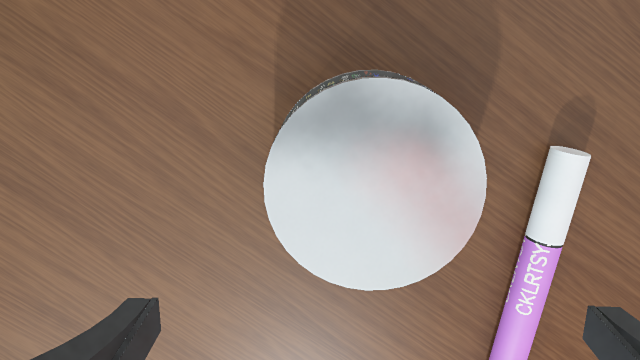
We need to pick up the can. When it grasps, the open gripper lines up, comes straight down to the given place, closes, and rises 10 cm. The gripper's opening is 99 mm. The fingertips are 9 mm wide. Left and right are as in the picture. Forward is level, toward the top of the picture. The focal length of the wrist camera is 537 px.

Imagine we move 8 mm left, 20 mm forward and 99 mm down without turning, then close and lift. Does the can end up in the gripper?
No.

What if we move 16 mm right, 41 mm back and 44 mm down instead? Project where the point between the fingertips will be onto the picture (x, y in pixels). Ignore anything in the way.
(407, 358)

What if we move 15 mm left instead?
(306, 316)

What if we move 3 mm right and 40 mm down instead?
(371, 248)

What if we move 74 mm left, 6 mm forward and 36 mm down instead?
(115, 234)
